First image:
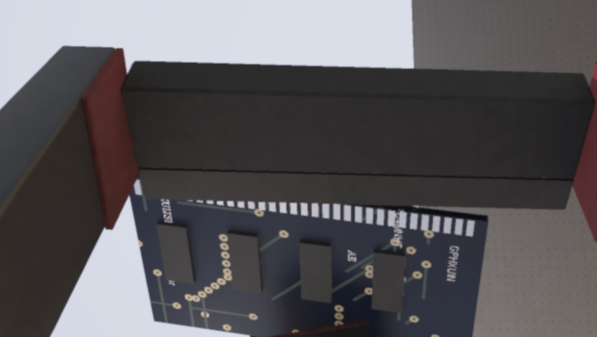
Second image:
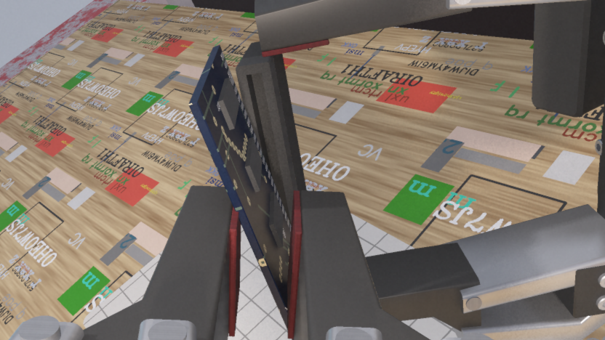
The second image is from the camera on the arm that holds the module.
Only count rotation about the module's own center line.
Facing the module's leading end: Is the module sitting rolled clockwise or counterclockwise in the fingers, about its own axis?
clockwise

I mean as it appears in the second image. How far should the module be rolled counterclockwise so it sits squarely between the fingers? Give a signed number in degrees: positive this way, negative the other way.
-22
